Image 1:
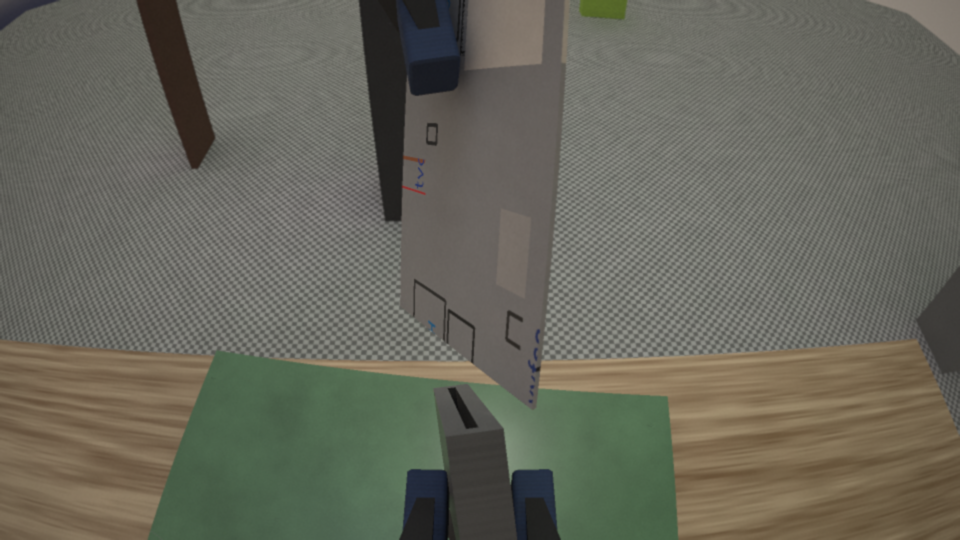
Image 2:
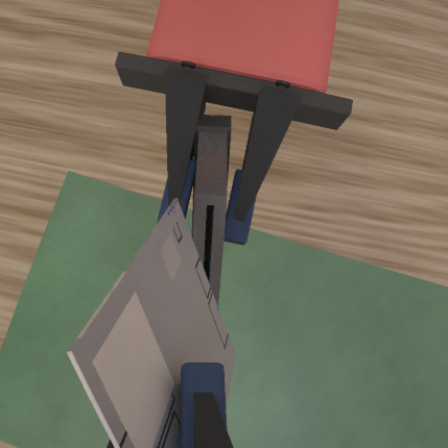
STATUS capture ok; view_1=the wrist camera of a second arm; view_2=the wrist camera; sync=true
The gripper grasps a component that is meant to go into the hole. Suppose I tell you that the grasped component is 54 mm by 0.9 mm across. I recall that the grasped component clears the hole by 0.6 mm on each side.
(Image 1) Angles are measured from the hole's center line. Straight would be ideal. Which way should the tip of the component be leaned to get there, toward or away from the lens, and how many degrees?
Toward the lens, 21°

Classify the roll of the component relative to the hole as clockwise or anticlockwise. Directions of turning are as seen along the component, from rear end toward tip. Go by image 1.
Anticlockwise

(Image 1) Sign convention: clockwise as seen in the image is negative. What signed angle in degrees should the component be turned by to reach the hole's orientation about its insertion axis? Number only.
-24

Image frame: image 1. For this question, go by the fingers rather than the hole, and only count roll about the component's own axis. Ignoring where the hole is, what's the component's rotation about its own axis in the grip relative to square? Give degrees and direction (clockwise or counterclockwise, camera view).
21° counterclockwise

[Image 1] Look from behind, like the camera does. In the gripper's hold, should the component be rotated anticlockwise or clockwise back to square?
It should be rotated clockwise by 21 degrees.

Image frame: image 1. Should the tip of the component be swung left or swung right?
It should be swung right.

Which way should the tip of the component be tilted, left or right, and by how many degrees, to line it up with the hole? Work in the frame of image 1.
Right, 9 degrees

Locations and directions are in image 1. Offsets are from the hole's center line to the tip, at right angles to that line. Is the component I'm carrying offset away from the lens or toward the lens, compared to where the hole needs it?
It's offset toward the lens.

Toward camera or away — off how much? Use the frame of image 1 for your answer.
9 mm toward the camera.

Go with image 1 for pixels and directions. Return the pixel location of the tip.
[454, 348]

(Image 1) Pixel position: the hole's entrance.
[459, 403]

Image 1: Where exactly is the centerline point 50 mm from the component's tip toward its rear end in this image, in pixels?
[467, 92]

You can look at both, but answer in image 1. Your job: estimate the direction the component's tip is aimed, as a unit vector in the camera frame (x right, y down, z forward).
[-0.06, 0.96, 0.27]

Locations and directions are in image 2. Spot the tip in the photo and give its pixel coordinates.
[206, 280]

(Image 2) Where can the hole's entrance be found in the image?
[206, 271]

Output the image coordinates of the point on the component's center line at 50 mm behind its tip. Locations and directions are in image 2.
[175, 371]

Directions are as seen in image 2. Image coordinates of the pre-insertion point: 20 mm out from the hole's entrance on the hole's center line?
[204, 318]

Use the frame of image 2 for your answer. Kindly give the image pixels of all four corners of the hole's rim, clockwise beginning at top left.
[206, 205], [214, 206], [206, 325], [200, 325]

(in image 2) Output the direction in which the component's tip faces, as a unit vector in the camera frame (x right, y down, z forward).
[0.18, -0.22, 0.96]

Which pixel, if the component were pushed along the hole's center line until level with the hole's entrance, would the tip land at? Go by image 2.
[207, 252]

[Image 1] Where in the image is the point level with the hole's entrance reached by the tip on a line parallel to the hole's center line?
[462, 409]
